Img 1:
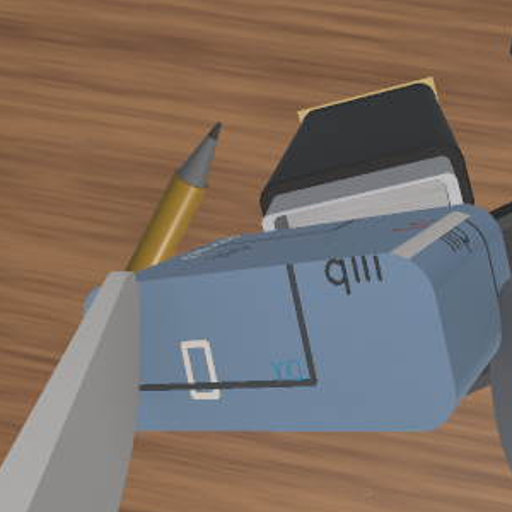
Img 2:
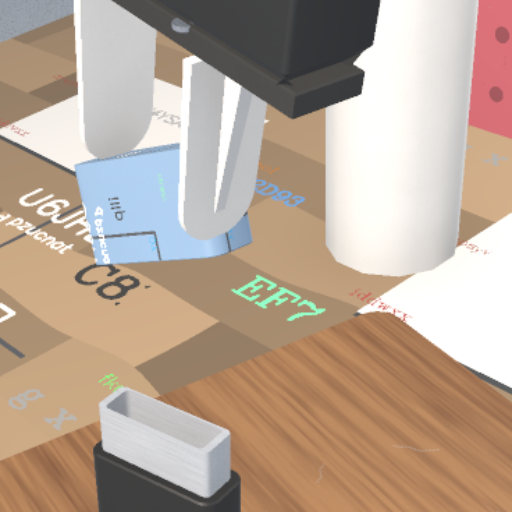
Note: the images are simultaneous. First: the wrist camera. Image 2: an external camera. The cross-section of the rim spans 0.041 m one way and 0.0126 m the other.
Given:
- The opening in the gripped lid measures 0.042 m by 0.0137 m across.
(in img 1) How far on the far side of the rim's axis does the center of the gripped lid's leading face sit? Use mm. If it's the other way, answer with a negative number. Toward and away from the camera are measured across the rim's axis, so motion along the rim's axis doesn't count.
-6

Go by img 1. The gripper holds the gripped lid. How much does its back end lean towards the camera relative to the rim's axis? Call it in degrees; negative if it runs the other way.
2

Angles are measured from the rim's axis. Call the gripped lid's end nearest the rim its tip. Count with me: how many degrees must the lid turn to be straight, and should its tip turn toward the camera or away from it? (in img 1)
2 degrees, toward the camera.

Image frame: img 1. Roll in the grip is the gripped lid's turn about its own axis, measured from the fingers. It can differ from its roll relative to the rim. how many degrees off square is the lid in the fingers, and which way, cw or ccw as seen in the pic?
15° ccw

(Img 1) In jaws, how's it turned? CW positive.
-15°

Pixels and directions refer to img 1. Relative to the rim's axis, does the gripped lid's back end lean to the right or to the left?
Left

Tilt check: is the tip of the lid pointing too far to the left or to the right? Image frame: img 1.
right

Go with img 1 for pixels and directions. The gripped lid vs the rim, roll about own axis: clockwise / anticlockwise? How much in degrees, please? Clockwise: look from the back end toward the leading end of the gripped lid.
Clockwise, 1°

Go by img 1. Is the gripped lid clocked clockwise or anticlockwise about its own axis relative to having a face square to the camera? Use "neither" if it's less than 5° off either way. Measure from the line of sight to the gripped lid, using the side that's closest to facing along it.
Clockwise
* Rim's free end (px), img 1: x=363, y=223
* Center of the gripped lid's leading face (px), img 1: x=346, y=284
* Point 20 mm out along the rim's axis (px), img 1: x=360, y=255
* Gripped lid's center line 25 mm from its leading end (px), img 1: x=259, y=341
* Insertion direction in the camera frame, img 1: [0.15, -0.16, 0.97]
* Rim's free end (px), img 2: x=162, y=418
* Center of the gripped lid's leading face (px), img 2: x=171, y=253
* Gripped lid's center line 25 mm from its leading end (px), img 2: x=152, y=162
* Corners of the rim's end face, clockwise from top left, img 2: x=96, y=405, x=122, y=385, x=232, y=431, x=206, y=454
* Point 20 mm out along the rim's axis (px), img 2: x=160, y=361
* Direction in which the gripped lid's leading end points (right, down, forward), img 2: [0.22, 0.94, 0.25]
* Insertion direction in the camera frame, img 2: [0.07, 0.82, 0.56]
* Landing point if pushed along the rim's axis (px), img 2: x=177, y=407
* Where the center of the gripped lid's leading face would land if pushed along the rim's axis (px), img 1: x=357, y=192
